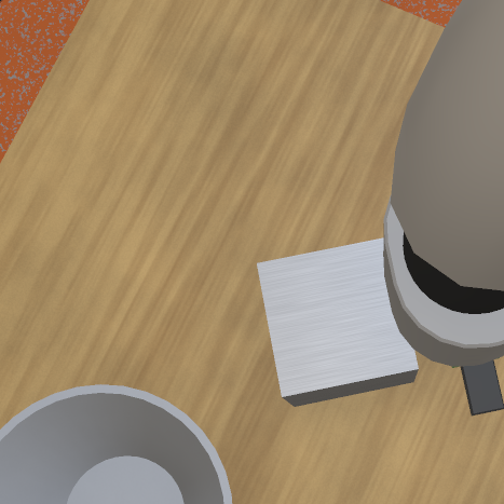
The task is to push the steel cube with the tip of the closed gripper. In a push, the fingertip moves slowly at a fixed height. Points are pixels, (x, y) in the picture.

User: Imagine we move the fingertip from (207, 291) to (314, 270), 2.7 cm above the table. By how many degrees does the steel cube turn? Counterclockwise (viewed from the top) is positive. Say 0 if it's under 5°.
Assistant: -20
